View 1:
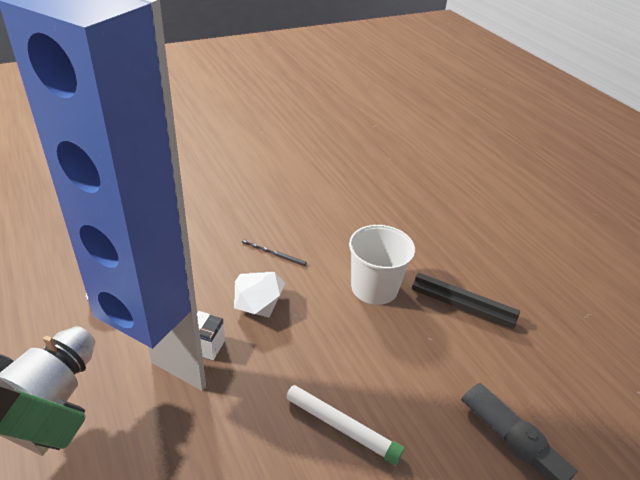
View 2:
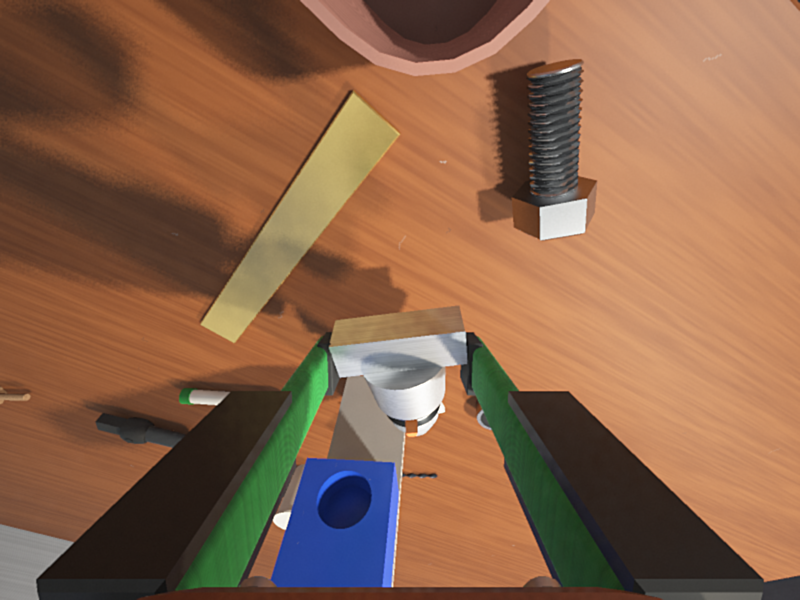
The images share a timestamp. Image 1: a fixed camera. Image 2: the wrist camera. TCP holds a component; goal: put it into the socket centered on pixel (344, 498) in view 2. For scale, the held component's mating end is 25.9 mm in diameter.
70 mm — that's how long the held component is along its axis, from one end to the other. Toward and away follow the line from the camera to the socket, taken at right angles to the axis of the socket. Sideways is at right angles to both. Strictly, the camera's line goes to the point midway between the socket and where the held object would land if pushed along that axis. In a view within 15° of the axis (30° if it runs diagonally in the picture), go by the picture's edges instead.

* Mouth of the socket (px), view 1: (115, 310)
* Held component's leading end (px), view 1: (84, 335)
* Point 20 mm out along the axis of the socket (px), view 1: (88, 333)
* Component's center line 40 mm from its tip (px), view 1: (37, 385)
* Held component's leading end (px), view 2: (416, 422)
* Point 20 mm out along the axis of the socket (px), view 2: (337, 478)
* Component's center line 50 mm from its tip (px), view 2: (402, 357)
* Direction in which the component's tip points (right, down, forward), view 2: [0.16, 0.81, 0.57]
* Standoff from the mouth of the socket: 0.0030 m
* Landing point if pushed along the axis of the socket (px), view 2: (416, 425)
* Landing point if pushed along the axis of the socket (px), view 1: (88, 332)
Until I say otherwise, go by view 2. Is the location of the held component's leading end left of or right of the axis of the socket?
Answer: Right
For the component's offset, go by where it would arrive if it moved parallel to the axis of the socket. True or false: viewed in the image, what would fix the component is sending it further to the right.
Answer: False
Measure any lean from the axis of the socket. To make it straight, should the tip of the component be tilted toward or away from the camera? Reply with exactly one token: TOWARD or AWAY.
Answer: AWAY
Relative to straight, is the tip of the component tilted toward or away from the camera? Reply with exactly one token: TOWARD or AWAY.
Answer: TOWARD
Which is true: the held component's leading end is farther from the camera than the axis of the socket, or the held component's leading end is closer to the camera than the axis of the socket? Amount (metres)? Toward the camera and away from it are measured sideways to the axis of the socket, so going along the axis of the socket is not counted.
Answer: Farther, 0.0295 m
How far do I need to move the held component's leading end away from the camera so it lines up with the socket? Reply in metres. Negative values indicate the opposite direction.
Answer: -0.0295
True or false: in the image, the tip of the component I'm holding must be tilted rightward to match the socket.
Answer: False
